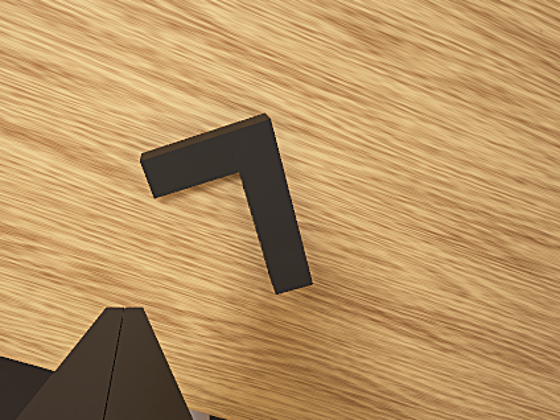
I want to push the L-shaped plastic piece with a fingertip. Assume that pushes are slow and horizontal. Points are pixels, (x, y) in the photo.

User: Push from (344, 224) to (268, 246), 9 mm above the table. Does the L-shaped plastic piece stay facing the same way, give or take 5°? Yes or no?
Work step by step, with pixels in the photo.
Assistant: In the photo, it goes mostly left.
The center of mass is at (245, 194).
The push's line passes below the center of mass.
Pushing left, below the center of mass, turns it clockwise.
Answer: No
